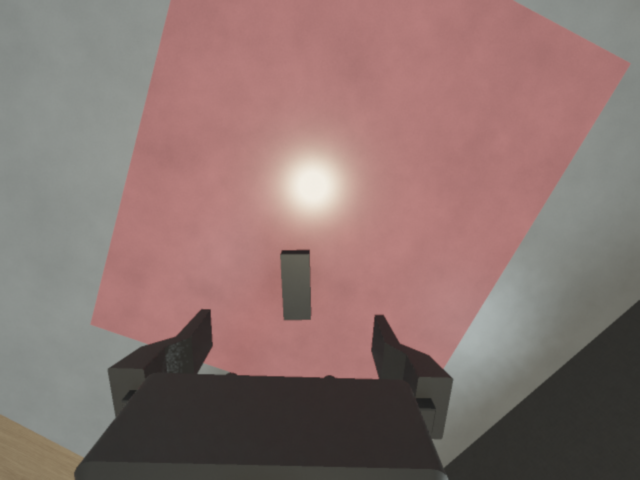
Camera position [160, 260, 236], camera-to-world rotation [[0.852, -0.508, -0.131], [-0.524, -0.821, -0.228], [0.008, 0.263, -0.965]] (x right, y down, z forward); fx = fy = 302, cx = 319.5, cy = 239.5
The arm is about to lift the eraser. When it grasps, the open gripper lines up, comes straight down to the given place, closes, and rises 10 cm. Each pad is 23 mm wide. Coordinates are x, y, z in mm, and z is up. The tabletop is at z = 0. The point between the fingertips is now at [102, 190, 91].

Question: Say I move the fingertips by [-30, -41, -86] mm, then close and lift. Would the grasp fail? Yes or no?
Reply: Yes

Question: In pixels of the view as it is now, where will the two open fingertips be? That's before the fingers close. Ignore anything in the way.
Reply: [246, 326] and [347, 329]

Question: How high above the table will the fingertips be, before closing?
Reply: 5 mm

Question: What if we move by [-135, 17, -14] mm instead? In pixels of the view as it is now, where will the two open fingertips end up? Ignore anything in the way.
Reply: [29, 396] and [169, 400]

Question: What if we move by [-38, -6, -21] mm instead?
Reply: [180, 345] and [319, 349]
